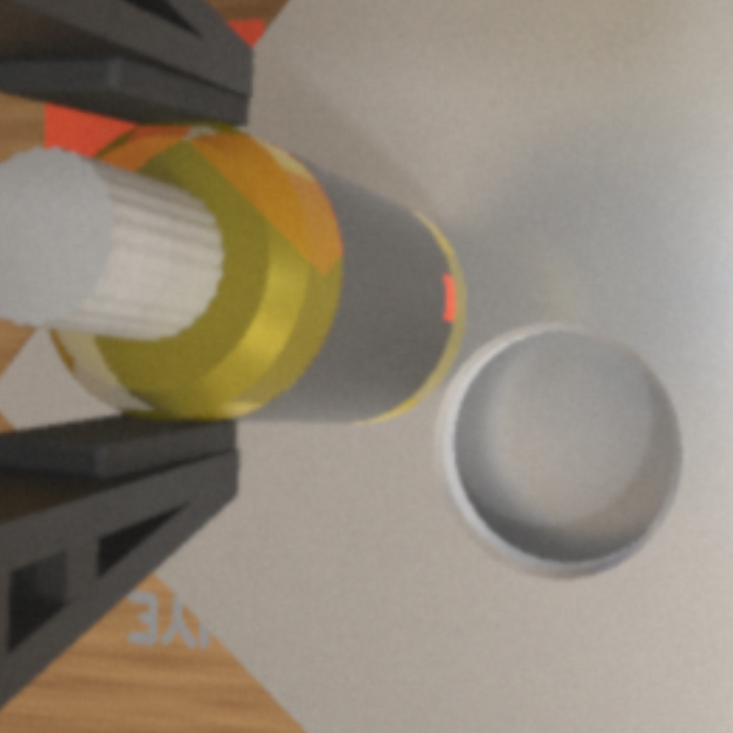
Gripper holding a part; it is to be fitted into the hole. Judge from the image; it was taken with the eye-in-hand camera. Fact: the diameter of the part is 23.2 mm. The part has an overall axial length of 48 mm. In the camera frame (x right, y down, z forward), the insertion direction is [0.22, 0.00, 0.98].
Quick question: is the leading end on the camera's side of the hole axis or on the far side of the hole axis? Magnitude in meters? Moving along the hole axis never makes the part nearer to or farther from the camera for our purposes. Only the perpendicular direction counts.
0.0121 m to the far side

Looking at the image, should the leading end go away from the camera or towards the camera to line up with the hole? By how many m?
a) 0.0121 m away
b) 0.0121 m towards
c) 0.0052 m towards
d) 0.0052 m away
b

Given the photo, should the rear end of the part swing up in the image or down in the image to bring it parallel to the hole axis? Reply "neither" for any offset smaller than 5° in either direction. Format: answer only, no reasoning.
down

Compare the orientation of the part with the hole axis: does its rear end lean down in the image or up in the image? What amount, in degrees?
7° up

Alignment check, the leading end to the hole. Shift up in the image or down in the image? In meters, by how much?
0.0190 m down

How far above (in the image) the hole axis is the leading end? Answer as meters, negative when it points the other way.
0.0190

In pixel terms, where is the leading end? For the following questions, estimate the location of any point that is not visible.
(369, 312)

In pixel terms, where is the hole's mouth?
(554, 451)

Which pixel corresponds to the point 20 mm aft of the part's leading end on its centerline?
(269, 289)

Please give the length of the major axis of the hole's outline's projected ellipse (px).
242

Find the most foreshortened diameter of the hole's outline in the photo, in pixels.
230

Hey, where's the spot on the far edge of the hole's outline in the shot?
(443, 472)

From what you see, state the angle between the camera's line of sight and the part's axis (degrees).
26

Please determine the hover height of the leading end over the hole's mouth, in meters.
0.0158

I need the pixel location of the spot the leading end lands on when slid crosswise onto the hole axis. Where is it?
(515, 470)

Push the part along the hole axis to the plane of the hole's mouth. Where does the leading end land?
(424, 311)

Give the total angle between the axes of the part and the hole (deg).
7
